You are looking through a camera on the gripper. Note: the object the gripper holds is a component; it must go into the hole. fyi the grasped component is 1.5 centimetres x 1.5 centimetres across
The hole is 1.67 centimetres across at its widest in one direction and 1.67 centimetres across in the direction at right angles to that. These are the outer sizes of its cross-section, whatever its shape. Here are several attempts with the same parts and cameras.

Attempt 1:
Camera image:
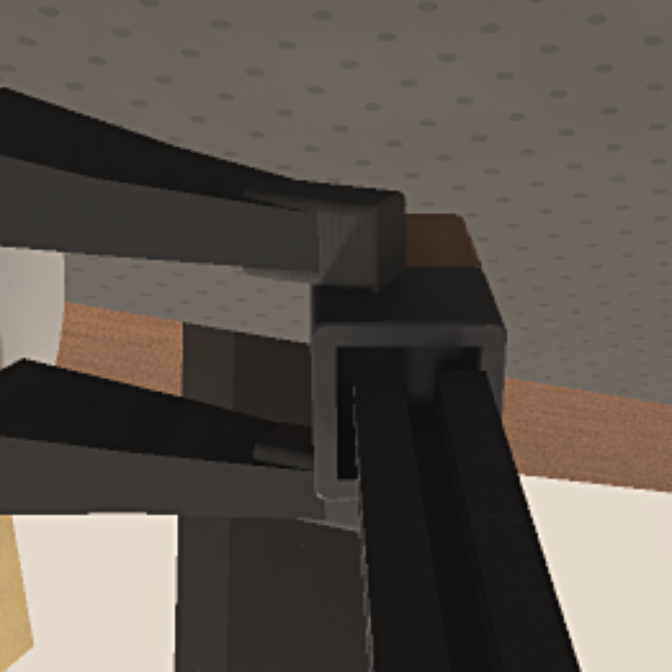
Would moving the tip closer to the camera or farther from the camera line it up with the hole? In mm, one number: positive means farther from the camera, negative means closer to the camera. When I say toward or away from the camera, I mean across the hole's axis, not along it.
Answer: -1.5

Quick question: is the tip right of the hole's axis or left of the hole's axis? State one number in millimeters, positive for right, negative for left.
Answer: 0.9

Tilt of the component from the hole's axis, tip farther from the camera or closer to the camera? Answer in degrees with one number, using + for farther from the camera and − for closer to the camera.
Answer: 0
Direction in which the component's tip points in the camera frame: [-0.07, -0.53, 0.85]

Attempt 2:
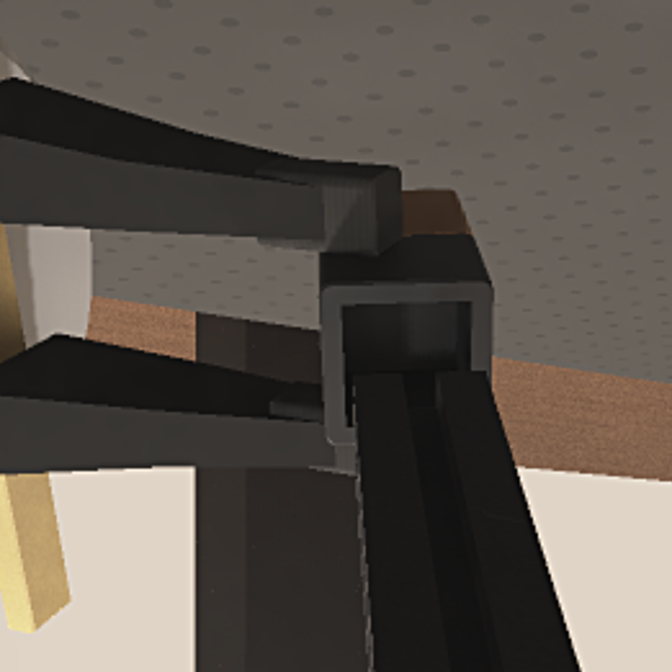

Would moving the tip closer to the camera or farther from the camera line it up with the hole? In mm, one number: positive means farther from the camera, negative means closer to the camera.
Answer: 0.0

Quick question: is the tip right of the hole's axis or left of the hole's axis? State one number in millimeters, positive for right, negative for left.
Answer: 0.0

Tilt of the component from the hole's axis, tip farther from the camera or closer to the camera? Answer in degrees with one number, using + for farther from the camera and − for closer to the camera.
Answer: 0
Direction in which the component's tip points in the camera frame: [-0.07, -0.53, 0.85]

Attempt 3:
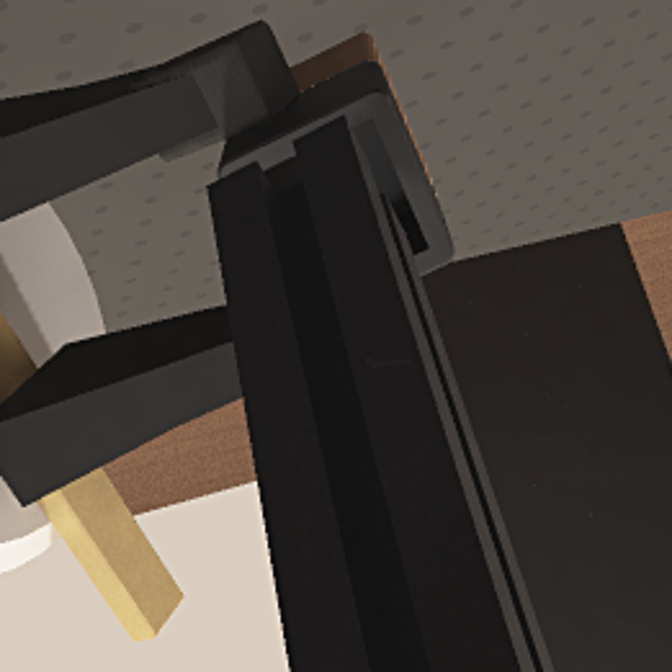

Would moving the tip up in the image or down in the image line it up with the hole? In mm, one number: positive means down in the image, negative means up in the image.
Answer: 6.9

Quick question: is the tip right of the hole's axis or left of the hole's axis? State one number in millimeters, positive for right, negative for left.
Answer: -3.2

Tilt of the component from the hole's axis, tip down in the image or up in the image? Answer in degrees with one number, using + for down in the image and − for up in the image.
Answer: -18
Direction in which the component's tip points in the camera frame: [-0.19, -0.75, 0.63]
